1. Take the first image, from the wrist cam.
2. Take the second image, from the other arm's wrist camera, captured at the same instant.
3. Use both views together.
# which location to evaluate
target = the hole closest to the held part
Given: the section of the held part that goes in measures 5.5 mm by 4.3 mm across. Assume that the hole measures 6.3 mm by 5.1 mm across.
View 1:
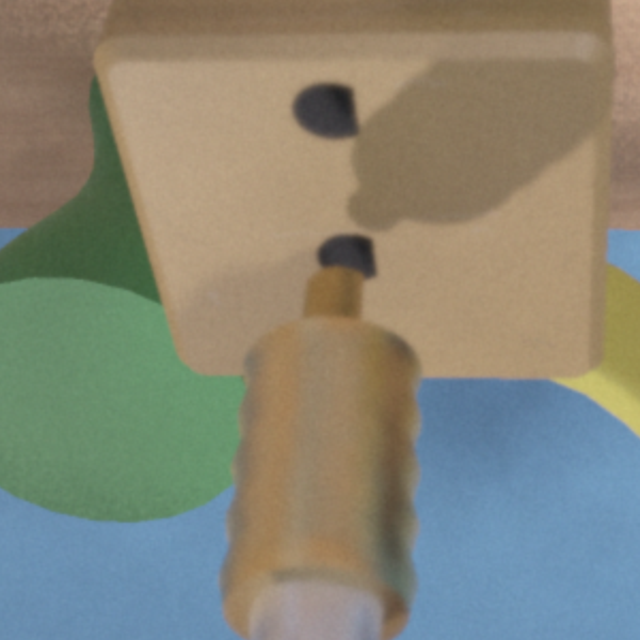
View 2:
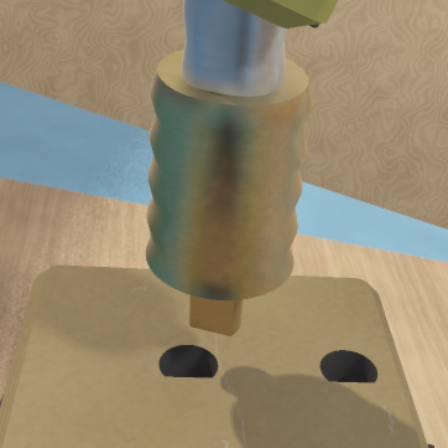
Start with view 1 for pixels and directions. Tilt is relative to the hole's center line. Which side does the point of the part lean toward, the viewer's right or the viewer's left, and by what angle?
The viewer's left, 2°
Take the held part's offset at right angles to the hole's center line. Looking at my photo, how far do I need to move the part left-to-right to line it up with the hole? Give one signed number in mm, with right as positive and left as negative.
+0.9 mm
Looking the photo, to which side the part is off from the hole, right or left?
Left
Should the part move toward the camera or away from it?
away
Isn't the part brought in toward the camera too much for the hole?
Yes
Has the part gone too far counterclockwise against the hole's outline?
No
